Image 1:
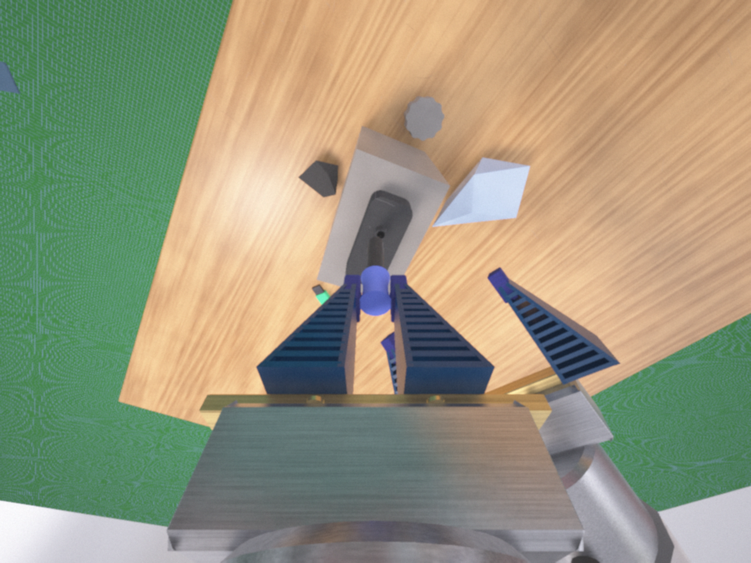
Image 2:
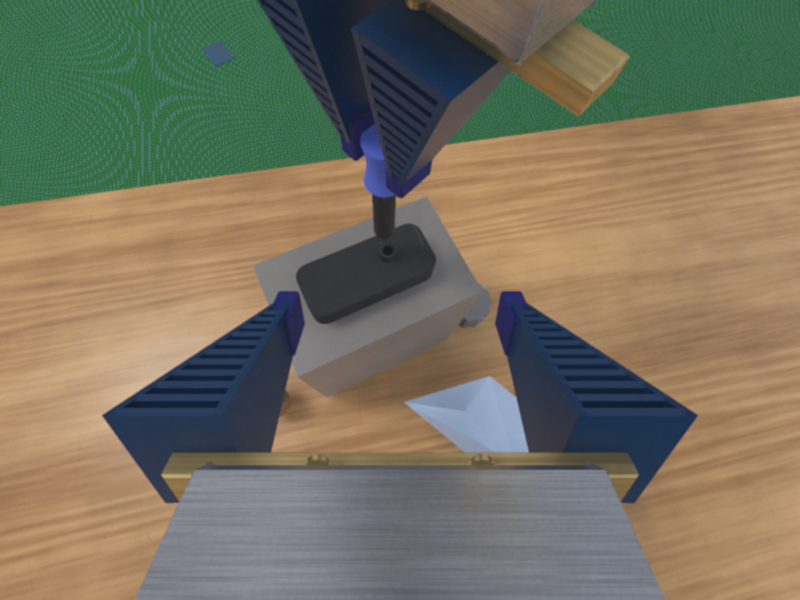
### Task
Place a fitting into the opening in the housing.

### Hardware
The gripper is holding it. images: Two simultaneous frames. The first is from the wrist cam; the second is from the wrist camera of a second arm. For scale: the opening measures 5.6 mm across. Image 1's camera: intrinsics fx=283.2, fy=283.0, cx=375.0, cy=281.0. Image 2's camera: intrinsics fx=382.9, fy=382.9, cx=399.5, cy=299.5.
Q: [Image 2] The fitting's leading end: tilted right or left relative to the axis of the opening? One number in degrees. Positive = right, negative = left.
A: +1
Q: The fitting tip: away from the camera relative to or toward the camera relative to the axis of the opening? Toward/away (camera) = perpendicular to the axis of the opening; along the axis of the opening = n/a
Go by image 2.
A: Away
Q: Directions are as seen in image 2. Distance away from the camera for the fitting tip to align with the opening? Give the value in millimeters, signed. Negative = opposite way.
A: -3.3
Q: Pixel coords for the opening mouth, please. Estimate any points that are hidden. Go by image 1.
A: (380, 235)
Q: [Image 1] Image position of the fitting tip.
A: (375, 239)
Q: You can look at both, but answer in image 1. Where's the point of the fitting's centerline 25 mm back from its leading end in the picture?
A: (375, 260)
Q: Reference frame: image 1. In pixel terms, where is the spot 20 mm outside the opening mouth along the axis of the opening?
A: (381, 249)
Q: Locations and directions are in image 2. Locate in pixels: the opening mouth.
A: (387, 250)
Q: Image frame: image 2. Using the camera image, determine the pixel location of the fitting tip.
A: (384, 235)
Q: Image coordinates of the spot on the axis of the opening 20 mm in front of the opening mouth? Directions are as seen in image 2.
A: (388, 230)
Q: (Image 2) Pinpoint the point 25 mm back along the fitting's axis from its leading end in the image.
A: (384, 206)
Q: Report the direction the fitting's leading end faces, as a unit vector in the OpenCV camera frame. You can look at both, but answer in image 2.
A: [-0.04, 0.33, 0.94]
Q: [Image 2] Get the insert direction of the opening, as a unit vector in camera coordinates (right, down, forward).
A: [-0.05, 0.33, 0.94]
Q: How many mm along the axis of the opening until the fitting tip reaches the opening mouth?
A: 8.8 mm
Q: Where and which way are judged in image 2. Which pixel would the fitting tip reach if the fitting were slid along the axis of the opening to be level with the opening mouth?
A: (384, 244)
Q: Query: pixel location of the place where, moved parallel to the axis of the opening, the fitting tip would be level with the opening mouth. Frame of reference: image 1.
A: (375, 233)
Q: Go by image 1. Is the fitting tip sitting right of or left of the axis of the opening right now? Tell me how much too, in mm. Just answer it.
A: 3.6 mm left
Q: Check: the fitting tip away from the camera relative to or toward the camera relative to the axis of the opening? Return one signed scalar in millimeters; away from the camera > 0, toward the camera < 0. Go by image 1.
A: -1.3
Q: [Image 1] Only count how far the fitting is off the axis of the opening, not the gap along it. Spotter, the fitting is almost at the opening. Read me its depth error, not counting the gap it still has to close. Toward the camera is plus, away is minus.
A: +1.3 mm
